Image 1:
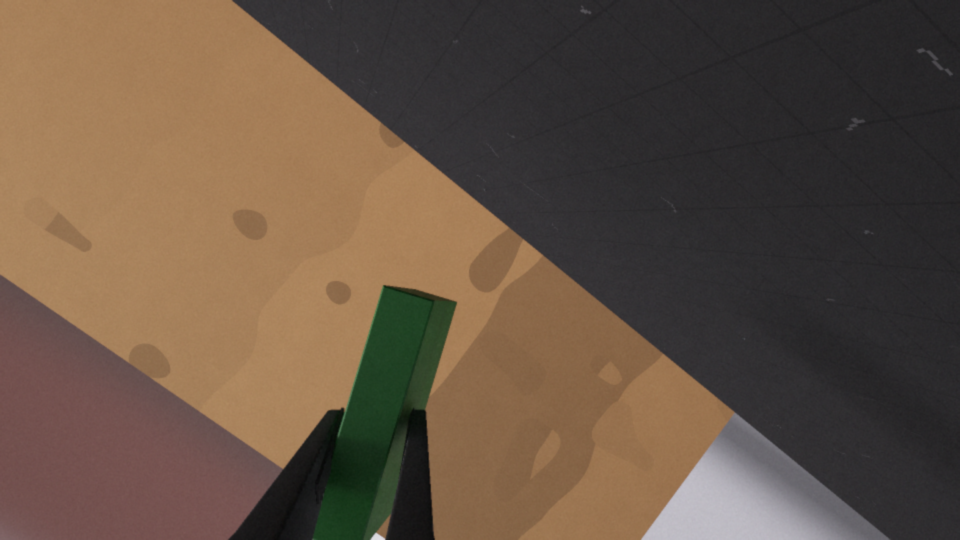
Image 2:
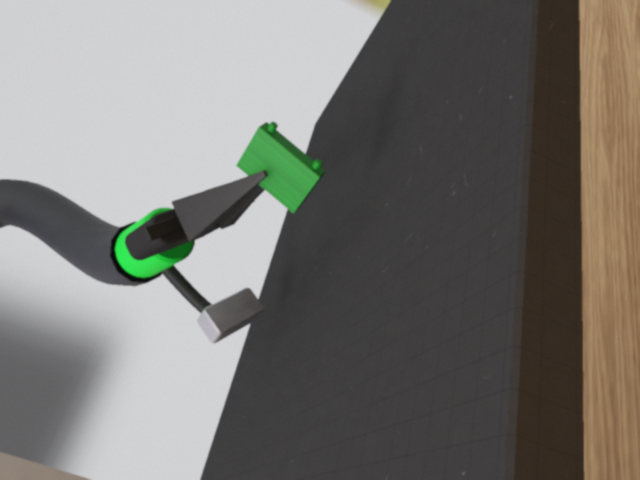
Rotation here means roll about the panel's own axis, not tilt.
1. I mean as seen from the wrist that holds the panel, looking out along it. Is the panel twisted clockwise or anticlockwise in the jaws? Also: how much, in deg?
clockwise, 16.7 deg

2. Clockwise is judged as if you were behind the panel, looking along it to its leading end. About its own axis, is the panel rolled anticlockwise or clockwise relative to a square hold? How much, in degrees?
clockwise, 16.7 deg

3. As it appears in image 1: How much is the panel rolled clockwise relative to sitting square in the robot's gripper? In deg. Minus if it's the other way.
16.7

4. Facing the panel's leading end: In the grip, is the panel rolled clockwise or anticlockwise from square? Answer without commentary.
anticlockwise
